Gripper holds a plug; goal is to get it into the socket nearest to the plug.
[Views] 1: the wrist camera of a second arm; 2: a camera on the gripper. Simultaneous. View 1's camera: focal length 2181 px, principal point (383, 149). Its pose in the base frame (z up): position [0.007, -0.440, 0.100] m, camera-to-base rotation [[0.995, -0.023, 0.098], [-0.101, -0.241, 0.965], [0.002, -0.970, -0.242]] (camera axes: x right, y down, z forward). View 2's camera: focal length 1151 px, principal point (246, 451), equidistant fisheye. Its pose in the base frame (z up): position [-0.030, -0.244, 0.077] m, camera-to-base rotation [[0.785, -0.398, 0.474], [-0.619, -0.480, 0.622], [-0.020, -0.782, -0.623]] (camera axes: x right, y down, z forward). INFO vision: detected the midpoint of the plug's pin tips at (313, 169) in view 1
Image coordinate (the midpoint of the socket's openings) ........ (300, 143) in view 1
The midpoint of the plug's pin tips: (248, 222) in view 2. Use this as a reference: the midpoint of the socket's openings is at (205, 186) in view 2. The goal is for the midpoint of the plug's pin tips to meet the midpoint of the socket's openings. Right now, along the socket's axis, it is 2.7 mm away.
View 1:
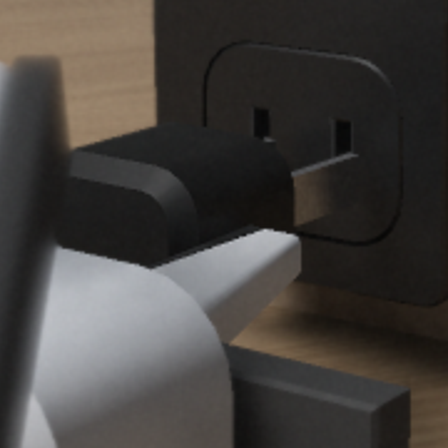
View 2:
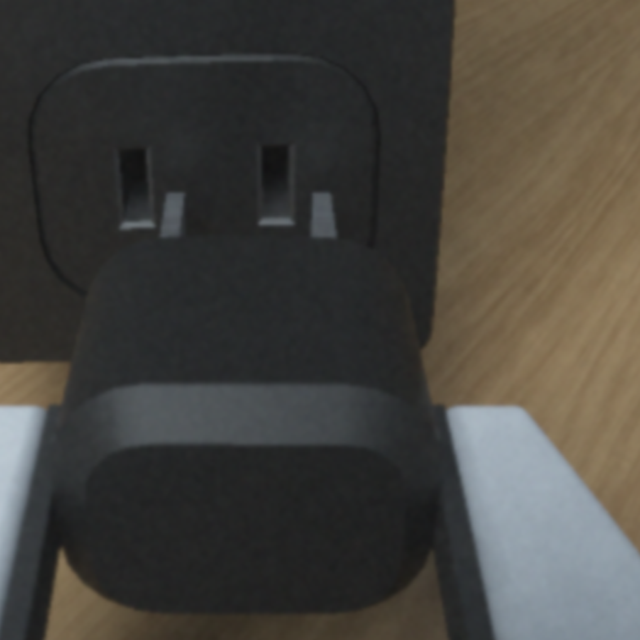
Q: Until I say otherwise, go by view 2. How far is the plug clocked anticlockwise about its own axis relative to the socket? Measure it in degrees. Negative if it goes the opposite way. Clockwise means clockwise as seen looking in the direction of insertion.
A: -1

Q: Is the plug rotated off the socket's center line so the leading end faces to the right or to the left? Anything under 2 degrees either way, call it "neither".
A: neither

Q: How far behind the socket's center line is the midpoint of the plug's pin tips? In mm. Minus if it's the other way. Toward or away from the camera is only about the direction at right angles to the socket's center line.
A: 2

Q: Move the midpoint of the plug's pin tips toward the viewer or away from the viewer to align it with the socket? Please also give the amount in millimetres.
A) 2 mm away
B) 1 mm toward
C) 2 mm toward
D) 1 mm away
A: C

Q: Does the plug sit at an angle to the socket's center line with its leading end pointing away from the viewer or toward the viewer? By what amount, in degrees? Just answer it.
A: away, 1 degree

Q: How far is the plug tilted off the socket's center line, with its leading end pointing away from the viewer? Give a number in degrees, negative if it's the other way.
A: 1

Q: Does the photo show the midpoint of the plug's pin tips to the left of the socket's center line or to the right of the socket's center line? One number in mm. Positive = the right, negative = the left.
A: 4

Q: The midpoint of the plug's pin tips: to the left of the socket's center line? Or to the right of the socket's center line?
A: right
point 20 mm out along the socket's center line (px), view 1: (206, 176)
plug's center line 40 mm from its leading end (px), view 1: (111, 237)
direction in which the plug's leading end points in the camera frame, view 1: [0.54, -0.18, 0.82]
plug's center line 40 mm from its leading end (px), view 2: (246, 517)
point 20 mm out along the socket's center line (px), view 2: (196, 299)
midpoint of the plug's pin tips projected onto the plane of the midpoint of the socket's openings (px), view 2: (248, 209)
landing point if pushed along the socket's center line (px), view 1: (325, 165)

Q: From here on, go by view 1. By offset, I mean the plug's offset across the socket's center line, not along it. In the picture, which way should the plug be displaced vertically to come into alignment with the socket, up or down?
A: Up

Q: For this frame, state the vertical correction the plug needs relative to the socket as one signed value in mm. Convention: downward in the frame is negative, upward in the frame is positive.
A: +4 mm
